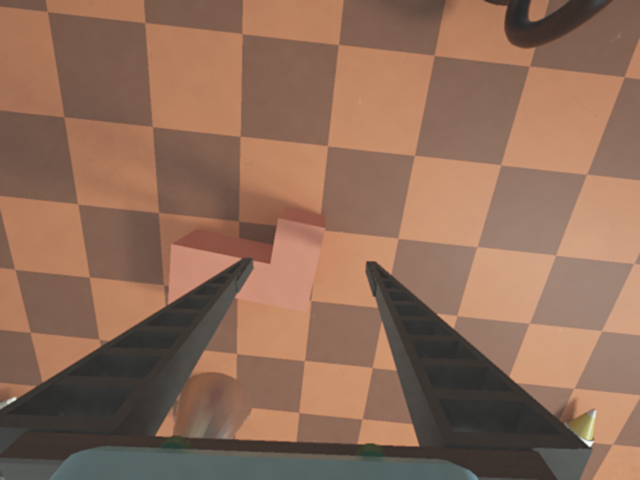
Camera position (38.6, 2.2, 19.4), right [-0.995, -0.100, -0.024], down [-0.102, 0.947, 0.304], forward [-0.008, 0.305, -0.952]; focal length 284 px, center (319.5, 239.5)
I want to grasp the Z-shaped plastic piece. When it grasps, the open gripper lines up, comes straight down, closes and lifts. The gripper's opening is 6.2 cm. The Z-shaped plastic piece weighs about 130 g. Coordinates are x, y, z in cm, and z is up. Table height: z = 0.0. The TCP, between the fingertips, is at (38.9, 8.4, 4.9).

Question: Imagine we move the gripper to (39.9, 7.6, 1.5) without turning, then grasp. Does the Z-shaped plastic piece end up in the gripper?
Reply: Yes

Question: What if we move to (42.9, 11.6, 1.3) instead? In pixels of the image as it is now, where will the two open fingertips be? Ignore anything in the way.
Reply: (208, 279) and (295, 282)

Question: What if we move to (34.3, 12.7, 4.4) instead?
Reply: (328, 331) and (428, 335)
